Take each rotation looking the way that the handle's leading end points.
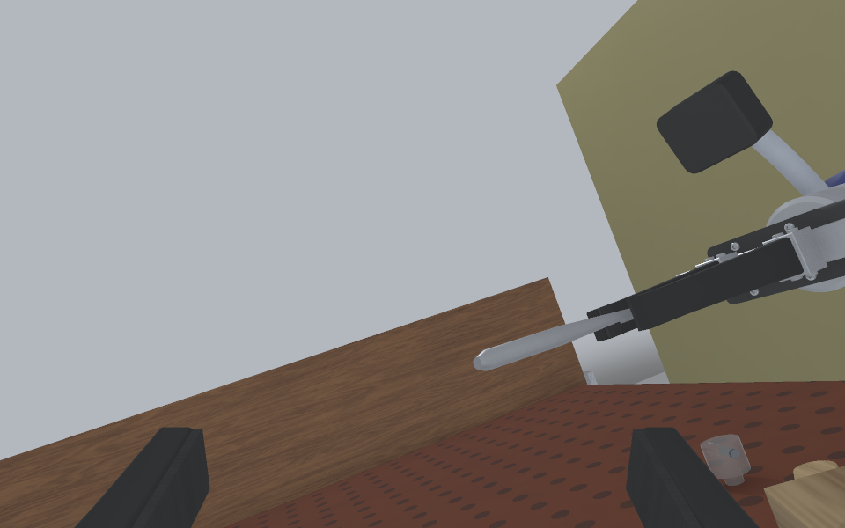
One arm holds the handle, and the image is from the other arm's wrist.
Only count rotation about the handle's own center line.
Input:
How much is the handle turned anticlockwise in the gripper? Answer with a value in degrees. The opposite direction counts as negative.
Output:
-17
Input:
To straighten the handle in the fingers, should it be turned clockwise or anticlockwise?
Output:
anticlockwise
